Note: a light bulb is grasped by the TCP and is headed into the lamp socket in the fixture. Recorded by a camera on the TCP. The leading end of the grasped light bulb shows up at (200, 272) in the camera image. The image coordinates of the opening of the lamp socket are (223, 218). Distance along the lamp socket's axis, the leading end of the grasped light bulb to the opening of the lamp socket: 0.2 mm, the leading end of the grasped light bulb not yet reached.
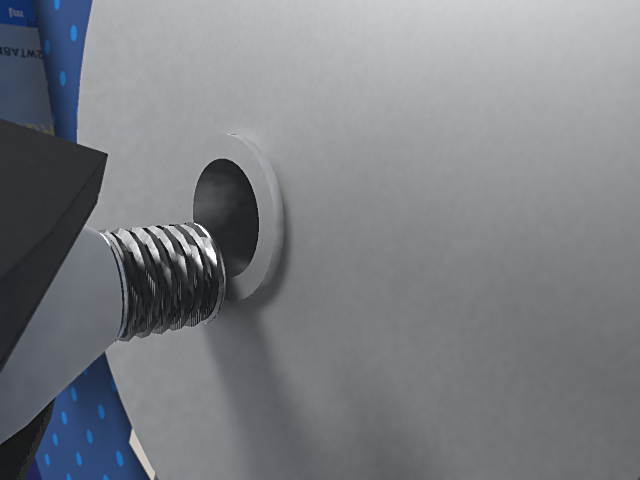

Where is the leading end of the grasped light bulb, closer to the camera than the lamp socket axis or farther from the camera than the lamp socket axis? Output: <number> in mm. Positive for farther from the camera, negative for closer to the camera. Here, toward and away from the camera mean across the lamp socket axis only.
8.4

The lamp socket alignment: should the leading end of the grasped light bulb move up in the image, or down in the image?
Up

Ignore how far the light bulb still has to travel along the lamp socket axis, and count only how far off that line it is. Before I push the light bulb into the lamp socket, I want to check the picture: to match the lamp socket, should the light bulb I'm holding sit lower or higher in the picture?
higher

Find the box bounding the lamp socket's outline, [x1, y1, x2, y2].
[193, 158, 258, 277]

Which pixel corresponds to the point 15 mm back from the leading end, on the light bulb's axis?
(110, 286)

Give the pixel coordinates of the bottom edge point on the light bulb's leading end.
(206, 319)

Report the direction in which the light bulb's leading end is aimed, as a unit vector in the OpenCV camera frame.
[0.75, -0.10, 0.65]

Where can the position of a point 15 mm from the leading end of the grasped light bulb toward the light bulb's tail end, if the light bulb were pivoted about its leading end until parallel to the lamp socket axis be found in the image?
(111, 285)

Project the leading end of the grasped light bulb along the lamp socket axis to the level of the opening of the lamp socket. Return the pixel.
(201, 272)
